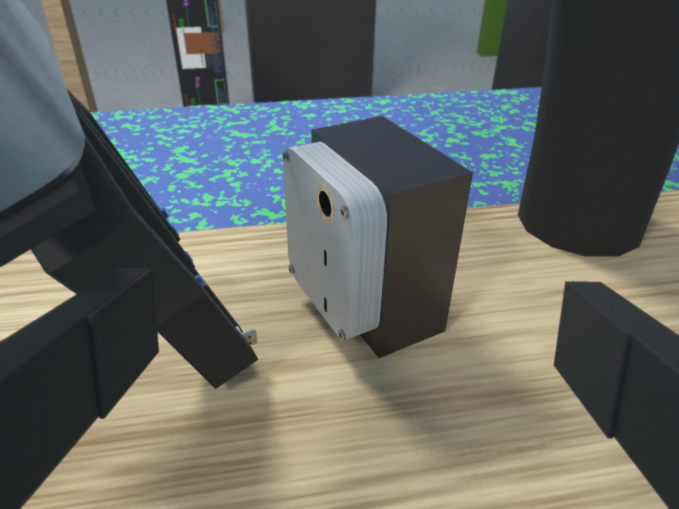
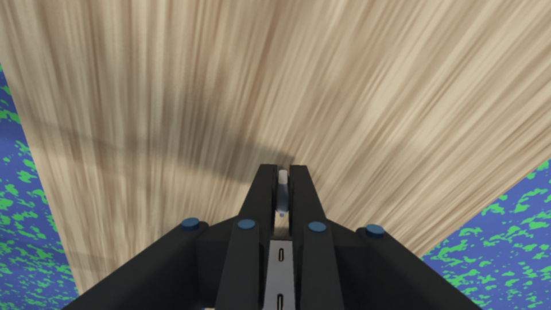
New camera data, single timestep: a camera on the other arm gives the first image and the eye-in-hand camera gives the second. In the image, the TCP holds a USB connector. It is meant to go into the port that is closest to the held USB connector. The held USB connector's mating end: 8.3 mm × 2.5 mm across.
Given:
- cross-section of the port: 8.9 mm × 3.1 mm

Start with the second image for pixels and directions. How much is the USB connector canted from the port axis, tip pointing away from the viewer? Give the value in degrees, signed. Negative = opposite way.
0

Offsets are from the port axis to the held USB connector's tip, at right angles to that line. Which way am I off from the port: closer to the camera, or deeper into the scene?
Deeper into the scene.

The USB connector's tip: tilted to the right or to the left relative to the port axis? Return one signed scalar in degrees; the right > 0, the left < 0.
0
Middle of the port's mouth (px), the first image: [325, 304]
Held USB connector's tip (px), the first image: [256, 335]
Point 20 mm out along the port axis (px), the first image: [286, 318]
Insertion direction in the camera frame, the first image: [0.88, -0.27, 0.39]
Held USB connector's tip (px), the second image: [282, 211]
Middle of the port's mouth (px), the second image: [281, 254]
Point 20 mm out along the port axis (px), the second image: [281, 234]
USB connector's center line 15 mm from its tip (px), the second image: [282, 191]
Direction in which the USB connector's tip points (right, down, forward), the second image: [0.00, 0.80, 0.61]
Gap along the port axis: 35.0 mm
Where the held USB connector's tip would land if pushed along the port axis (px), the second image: [281, 248]
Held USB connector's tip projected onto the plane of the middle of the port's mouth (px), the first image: [325, 311]
